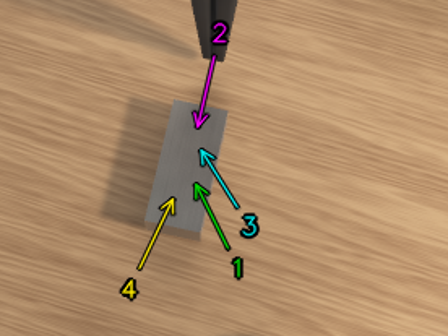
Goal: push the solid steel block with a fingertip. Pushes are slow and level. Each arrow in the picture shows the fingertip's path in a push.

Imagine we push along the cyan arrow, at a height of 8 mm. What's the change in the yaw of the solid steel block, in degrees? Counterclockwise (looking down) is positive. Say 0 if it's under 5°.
20
